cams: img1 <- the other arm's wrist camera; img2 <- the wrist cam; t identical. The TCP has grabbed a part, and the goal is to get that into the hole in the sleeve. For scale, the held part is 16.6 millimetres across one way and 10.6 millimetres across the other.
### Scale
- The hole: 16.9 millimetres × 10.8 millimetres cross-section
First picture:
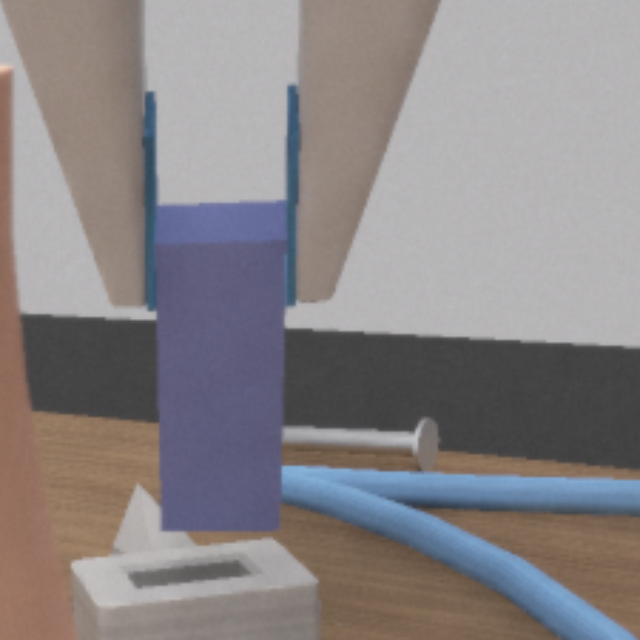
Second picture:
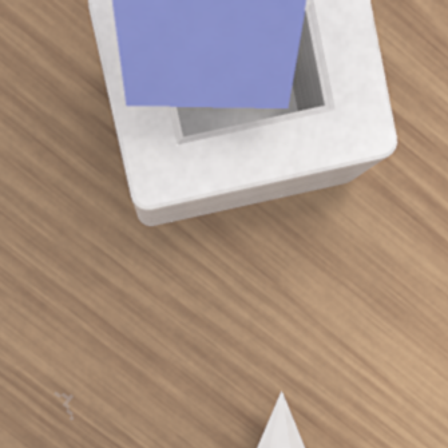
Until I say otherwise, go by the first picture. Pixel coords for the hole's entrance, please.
[190, 570]
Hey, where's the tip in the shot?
[220, 509]
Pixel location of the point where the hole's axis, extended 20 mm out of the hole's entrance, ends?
[184, 433]
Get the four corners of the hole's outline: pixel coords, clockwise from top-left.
[125, 567], [238, 554], [257, 573], [140, 586]
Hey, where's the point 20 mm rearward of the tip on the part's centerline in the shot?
[220, 389]
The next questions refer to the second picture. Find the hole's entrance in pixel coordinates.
[244, 72]
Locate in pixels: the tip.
[207, 62]
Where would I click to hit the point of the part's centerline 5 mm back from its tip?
[208, 30]
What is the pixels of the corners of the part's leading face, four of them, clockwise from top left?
[130, 18], [287, 21], [287, 108], [126, 105]
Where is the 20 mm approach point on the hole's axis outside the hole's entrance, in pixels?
[264, 14]
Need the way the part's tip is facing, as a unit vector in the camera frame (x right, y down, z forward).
[0.00, 0.27, 0.96]
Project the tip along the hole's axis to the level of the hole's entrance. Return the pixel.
[204, 83]
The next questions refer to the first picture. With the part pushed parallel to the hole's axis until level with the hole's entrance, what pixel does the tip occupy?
[222, 565]
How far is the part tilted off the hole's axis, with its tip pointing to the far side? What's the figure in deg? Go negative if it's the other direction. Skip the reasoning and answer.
21
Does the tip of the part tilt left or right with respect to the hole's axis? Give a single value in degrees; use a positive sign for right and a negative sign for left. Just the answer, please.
-2
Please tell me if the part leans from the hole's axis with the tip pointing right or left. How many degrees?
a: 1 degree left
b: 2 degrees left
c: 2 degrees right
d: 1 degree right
b
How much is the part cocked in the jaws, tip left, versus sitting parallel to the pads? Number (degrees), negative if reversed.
0
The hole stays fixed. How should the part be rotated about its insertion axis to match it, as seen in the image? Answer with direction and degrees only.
counterclockwise 14 degrees
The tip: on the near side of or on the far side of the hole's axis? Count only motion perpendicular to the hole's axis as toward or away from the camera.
Far side
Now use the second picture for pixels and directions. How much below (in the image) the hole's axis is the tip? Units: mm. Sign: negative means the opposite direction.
1
